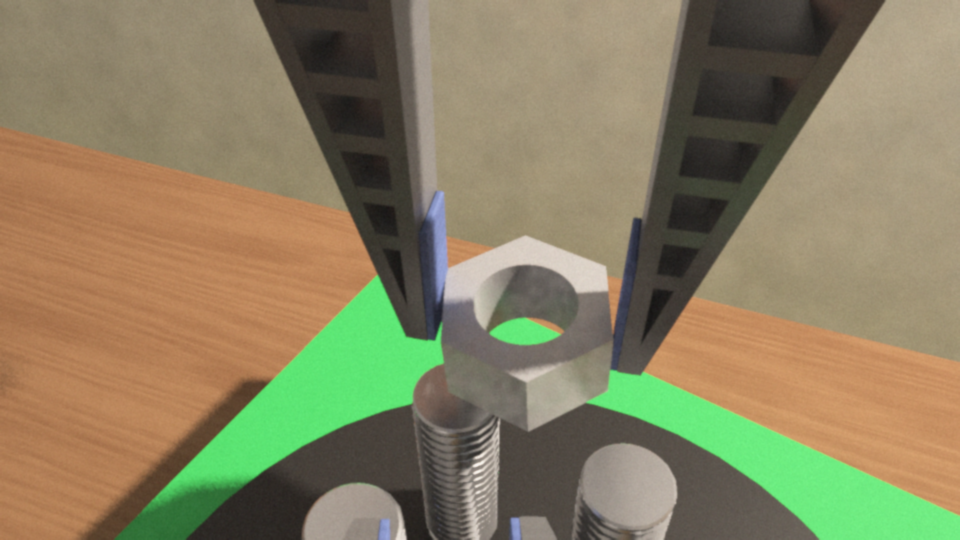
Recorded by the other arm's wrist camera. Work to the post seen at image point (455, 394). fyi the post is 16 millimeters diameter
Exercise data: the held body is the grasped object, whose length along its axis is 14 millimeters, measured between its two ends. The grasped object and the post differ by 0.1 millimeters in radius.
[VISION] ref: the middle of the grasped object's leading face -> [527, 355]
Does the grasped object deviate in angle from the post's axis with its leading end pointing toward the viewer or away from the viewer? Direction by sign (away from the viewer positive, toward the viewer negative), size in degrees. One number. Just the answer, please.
2
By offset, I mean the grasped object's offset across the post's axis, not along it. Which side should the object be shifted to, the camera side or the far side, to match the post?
The camera side, 0.7 mm.
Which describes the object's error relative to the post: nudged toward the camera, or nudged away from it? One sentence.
It's nudged away from the camera.
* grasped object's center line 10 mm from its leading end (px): [526, 317]
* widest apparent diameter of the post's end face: 82 px
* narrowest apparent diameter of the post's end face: 67 px
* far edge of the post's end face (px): [457, 361]
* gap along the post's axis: 10.1 mm
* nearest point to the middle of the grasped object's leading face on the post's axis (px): [453, 358]
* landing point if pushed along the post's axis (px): [525, 391]
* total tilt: 3°
